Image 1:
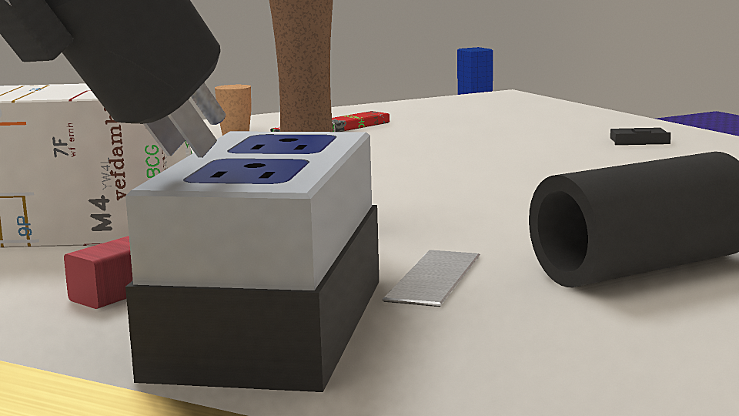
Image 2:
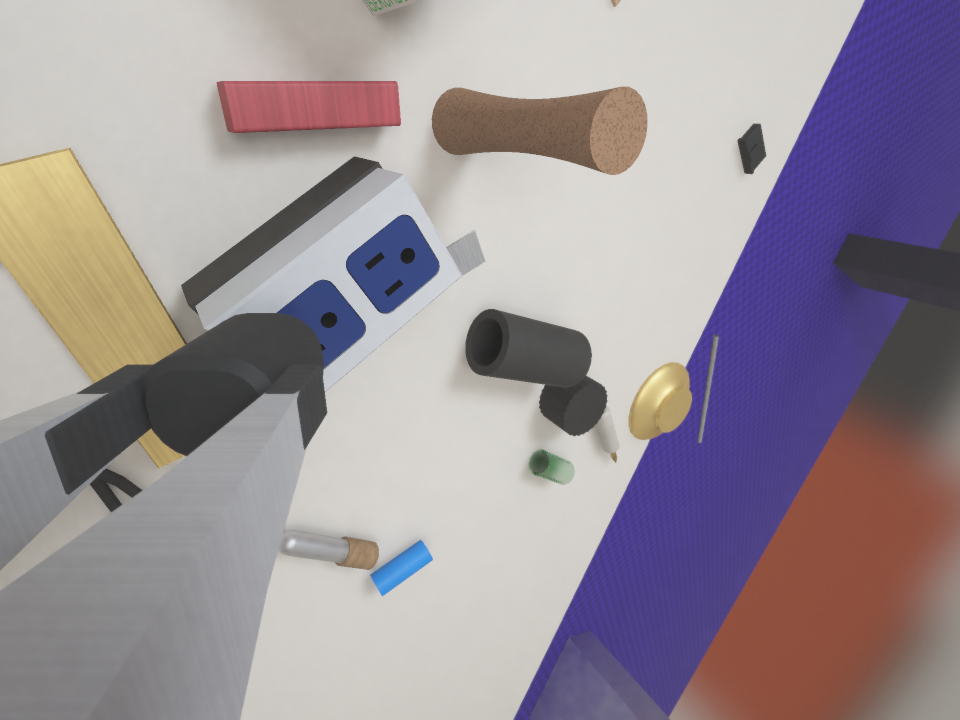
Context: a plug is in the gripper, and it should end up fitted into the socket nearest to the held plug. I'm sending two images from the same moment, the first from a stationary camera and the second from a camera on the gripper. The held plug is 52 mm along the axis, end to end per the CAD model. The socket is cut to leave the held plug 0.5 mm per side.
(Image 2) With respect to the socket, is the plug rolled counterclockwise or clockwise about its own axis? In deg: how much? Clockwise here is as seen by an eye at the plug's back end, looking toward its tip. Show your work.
Across its tip, its midline runs from [288, 315] to [294, 358]
Matched to the socket, that would run from [276, 318] to [305, 355]
So it's rolled about 31° clockwise
Answer: 31° clockwise
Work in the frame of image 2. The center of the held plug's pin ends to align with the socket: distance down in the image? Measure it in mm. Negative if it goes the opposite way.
4.2
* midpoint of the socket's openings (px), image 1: [248, 170]
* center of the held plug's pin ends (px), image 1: [204, 135]
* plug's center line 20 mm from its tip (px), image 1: [160, 73]
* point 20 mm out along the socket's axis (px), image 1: [244, 93]
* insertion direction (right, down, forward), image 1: [0.03, 0.97, 0.25]
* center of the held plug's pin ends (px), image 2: [291, 337]
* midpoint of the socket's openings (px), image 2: [315, 331]
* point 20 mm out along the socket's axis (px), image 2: [334, 352]
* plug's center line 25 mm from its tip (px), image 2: [258, 367]
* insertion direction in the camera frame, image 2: [-0.55, -0.39, 0.74]
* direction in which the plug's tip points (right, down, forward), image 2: [0.00, -0.37, 0.93]
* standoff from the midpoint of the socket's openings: 10.4 mm
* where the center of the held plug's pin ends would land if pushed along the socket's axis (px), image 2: [282, 326]
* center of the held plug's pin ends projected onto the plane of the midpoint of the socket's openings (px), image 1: [207, 175]
